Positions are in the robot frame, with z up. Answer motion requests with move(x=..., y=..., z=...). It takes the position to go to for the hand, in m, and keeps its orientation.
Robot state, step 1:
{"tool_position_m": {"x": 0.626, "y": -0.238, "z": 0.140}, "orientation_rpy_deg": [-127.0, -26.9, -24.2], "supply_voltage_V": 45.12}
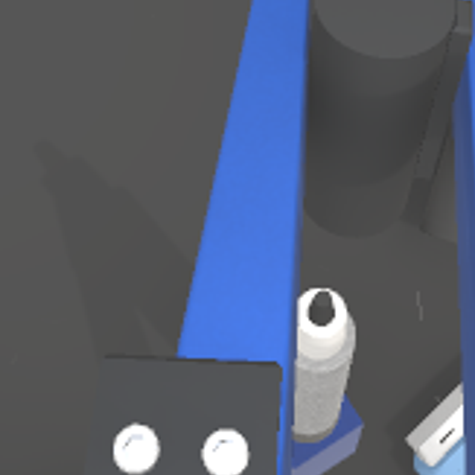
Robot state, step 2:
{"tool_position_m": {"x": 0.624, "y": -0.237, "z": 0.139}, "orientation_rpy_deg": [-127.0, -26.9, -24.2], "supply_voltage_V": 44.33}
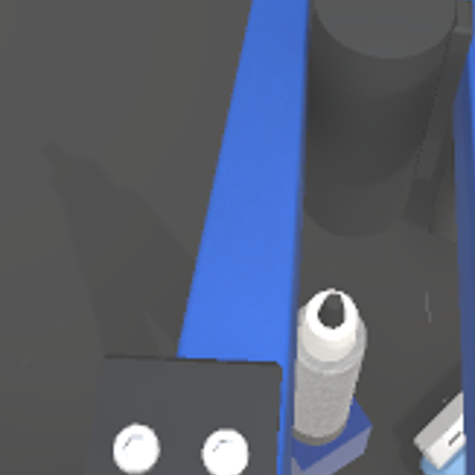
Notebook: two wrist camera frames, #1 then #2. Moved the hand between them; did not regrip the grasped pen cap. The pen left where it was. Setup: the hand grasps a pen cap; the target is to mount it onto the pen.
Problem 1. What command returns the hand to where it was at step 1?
move(x=0.626, y=-0.238, z=0.140)

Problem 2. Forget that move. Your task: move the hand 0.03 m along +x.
move(x=0.654, y=-0.237, z=0.139)

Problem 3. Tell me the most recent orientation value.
[-127.0, -26.9, -24.2]
